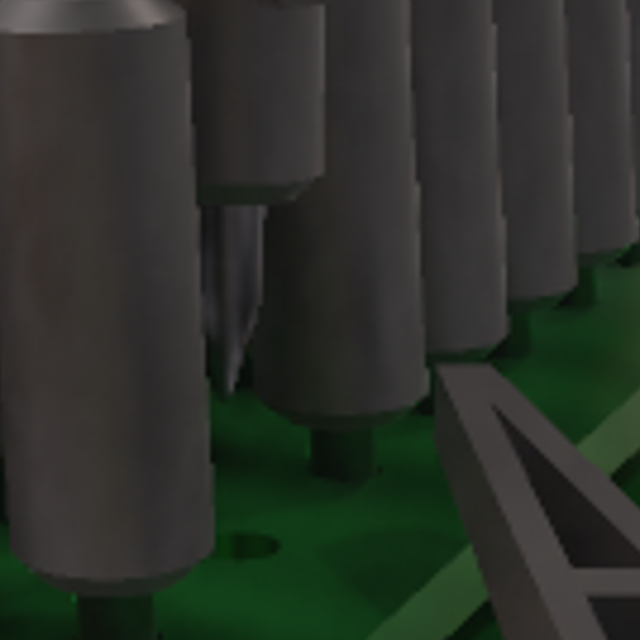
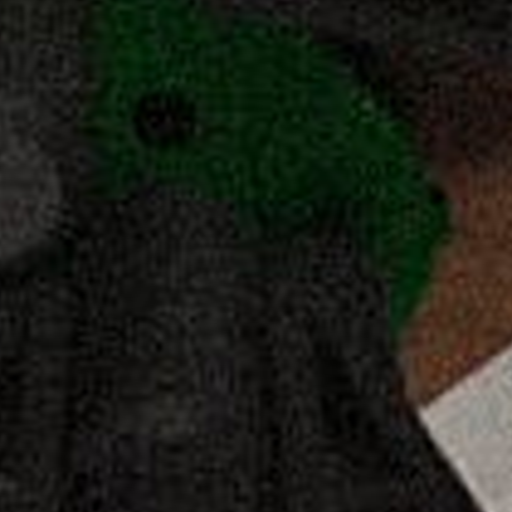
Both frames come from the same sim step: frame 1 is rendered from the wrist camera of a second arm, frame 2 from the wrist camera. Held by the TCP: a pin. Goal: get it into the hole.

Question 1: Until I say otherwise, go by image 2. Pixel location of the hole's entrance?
(163, 120)
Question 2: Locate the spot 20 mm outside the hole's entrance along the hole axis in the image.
(166, 220)
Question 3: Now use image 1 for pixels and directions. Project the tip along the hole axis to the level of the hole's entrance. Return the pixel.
(231, 546)
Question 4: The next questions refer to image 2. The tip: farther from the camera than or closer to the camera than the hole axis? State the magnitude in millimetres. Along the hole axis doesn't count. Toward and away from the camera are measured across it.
farther, 1 mm
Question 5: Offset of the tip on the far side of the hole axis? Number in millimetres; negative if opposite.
1
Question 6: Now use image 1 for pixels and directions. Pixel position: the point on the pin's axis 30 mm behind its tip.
(229, 16)
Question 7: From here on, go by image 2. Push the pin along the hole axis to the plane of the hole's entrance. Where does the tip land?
(161, 127)
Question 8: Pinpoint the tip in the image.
(162, 182)
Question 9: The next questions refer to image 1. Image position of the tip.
(223, 401)
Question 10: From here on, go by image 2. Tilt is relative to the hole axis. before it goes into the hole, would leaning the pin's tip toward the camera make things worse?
no
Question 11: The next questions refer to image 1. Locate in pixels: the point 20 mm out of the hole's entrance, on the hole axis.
(227, 292)
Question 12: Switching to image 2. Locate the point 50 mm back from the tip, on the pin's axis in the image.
(172, 454)
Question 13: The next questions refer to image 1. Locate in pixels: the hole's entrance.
(241, 545)
